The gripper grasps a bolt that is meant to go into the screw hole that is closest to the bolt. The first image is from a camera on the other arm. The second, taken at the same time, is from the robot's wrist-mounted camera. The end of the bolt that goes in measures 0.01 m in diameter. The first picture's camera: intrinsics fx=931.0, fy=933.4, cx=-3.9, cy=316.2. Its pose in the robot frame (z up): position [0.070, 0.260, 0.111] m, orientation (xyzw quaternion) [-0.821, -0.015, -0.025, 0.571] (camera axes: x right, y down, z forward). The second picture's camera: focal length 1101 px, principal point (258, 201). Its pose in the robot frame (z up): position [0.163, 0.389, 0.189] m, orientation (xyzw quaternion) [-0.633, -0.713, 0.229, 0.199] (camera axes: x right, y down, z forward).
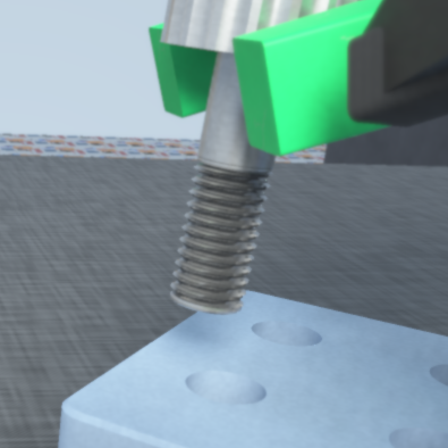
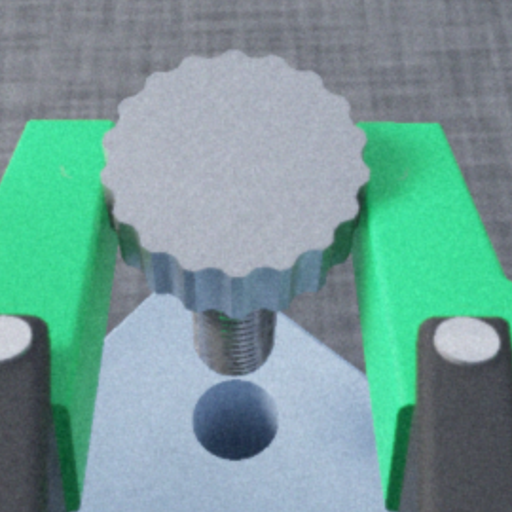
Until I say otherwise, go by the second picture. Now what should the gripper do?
Tilt the bolt's back end 5° away from the camera, pivoting on its lower end. Move the bolt 4.7 mm towards the camera. Then guide it straight in.
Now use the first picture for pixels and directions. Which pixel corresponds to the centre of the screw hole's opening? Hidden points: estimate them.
(225, 386)
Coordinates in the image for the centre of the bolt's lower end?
(205, 303)
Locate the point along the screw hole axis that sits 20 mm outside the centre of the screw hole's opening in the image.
(247, 248)
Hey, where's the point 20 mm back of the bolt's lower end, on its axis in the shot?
(236, 155)
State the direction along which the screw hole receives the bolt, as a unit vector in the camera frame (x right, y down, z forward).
[-0.06, 0.94, 0.35]
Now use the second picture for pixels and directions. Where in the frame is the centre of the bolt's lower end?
(234, 340)
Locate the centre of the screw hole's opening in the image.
(235, 419)
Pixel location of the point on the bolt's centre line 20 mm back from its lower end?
(234, 263)
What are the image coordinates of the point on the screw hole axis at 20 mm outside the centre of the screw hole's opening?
(231, 345)
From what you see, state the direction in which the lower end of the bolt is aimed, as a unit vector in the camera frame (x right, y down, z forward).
[-0.02, 0.51, 0.86]
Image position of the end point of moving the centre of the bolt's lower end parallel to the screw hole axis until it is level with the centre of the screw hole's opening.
(236, 385)
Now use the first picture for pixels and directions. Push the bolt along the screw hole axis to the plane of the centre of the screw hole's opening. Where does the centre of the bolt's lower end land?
(193, 386)
